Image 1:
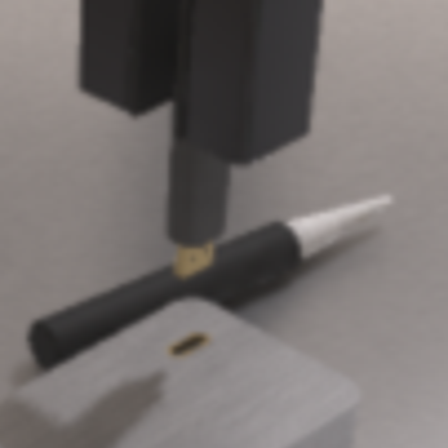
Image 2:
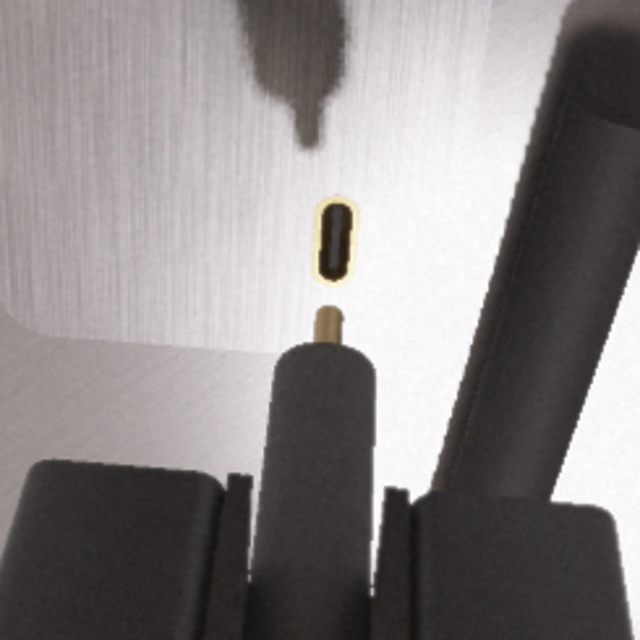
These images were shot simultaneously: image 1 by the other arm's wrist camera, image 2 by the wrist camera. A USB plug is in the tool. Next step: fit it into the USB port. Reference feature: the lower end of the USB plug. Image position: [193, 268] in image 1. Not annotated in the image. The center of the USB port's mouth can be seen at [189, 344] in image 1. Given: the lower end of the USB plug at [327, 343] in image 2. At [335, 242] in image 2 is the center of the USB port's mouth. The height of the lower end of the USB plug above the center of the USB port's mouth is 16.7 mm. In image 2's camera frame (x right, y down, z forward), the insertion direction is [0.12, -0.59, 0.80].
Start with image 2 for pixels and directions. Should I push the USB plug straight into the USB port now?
Yes. It's lined up and straight, so slide it straight in.
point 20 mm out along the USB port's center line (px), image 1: [195, 252]
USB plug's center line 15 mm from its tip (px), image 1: [198, 194]
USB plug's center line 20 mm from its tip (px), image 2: [316, 496]
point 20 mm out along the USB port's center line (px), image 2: [325, 367]
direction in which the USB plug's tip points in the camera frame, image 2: [0.12, -0.59, 0.80]
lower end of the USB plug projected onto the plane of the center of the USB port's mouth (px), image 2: [335, 240]
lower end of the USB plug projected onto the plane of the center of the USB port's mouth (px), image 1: [188, 345]
